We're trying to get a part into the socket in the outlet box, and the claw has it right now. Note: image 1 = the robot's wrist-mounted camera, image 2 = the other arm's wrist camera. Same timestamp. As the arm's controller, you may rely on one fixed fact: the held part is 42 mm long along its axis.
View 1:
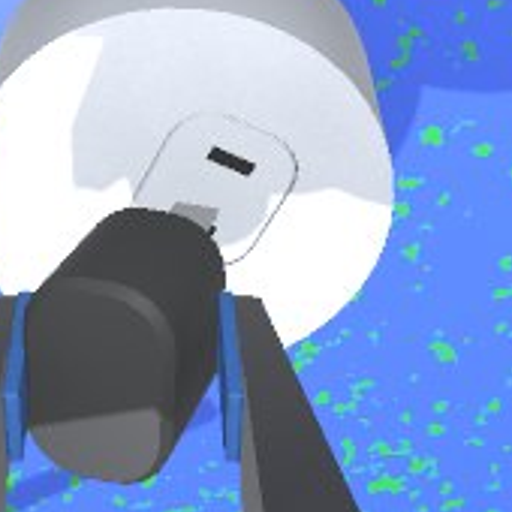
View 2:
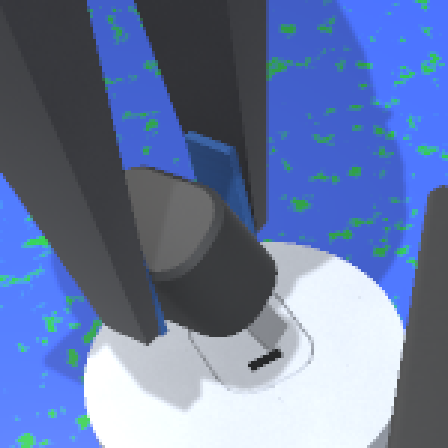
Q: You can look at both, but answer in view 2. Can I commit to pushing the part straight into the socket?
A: No. Tilt the part's rear end 18.9° right and 5.0° farther from the camera, pivoting on its tip. Twist it 25.6° clockwise, as seen from its rear end. Shift the part 1.0 mm left and 4.5 mm farther from the camera. Then push it straight in.
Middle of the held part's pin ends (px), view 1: (195, 248)
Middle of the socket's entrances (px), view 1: (211, 193)
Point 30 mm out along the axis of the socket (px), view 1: (213, 315)
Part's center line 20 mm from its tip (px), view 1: (152, 307)
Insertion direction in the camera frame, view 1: [0.03, -0.61, 0.79]
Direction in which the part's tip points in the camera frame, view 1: [0.32, -0.44, 0.84]
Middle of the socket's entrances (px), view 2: (250, 339)
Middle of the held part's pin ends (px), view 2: (253, 328)
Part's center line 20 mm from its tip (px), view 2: (206, 280)
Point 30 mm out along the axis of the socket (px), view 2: (228, 241)
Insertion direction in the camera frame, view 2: [0.04, 0.62, 0.79]
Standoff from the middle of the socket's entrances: 8.8 mm
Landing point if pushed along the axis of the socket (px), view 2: (259, 355)
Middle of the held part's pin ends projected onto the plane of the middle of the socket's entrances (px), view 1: (195, 215)
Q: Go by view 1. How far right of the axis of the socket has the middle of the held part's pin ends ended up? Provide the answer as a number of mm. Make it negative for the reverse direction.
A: -2.5
